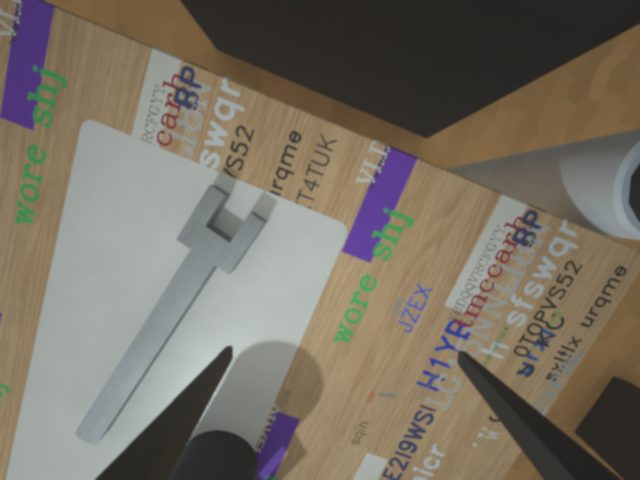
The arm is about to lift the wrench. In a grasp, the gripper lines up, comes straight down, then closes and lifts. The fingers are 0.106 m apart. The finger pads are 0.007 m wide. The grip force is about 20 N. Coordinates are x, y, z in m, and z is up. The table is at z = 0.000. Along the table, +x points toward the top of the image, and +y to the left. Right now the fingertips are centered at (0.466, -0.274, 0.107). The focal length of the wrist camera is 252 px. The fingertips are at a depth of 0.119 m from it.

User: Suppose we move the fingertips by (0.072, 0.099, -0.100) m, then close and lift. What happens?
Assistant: It swings in the fingers, since they grip too far from its center of mass.

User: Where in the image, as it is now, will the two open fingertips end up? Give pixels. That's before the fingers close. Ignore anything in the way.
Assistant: (151, 195) and (280, 196)

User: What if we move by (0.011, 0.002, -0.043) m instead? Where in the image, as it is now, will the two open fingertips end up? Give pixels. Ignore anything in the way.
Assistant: (252, 294) and (420, 297)

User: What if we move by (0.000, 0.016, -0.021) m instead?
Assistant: (217, 328) and (408, 332)

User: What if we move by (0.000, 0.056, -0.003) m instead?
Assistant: (123, 345) and (338, 350)

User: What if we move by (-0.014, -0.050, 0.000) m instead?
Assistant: (338, 378) and (562, 384)
